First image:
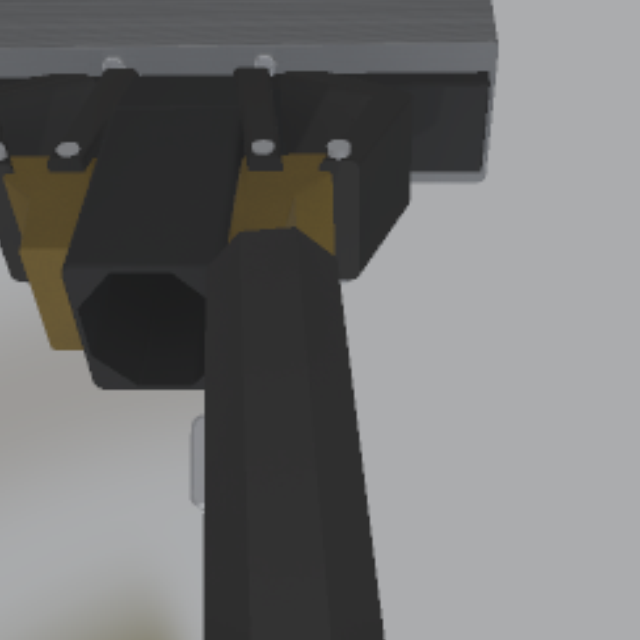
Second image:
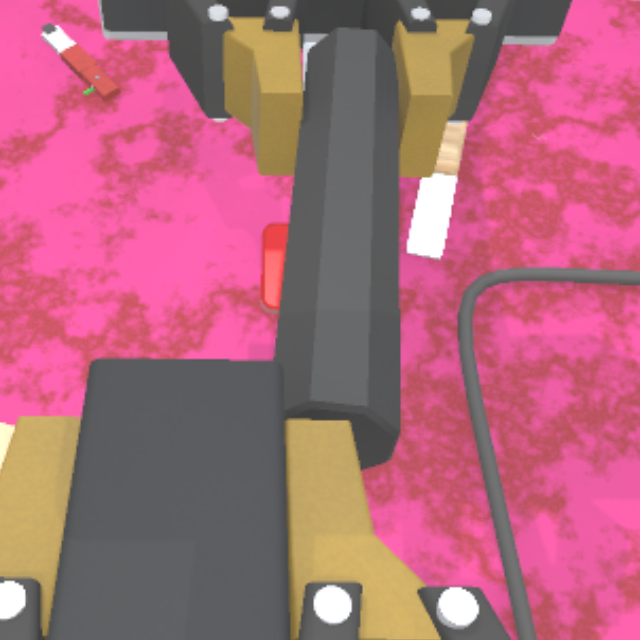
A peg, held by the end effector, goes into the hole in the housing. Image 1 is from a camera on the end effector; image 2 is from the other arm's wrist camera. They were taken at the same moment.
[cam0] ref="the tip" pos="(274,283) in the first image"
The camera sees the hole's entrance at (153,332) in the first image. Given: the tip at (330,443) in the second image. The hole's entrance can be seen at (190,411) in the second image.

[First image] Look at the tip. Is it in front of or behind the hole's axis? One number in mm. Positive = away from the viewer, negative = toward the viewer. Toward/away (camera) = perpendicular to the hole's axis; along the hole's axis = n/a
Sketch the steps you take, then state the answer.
The first image: tip at (274,283), hole at (153,332)
The second image: tip at (330,443), hole at (190,411)
Let g be the gap along the axis, d the offset away from the first image's camera, and s the offset to the right in the first image
s ≈ 20.0 mm
In the first image it looks -13.6 mm out along the axis: 0.64 g + 0.76 d - 0.06 s = -13.6
In the second image it looks -4.3 mm out along the axis: 0.84 g + 0.52 d + 0.18 s = -4.3
Solving: g = 1.5 mm, d = -17.5 mm
Answer: -17.5

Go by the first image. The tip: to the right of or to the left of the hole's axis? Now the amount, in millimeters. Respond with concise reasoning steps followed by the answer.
Tip at (274,283), hole at (153,332)
Gap along the axis ≈ 1.2 mm
Pushed straight in, it lands at (274,279)
Its miss has a component of 111.1 px to the right
Scale that way ≈ 5.55 px/mm
Offset = 111.1 / 5.55 = 20.0 mm
Answer: Right, 20.0 mm

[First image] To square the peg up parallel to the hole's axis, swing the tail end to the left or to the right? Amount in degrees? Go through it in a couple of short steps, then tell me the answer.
Tip at (274,283)
50 mm back along its center line: (286,493)
If it were straight, that would be at (252,493)
The difference has a component of 33.6 px to the right
At about 6.8 px/mm, that's 33.6 / 6.8 = 4.9 mm
Its tail end leans asin(4.9 / 50) = 6° that way, so its tip points to the left
Answer: Left, 6°
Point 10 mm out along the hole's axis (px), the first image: (145,367)
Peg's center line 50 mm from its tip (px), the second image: (341,242)
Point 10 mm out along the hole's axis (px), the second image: (193,362)
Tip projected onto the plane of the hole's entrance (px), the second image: (330,449)

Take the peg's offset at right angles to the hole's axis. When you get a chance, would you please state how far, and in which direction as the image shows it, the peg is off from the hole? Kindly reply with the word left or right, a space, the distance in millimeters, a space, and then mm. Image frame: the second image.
right 23.4 mm

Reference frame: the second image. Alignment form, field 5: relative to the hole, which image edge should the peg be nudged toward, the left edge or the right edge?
Left edge
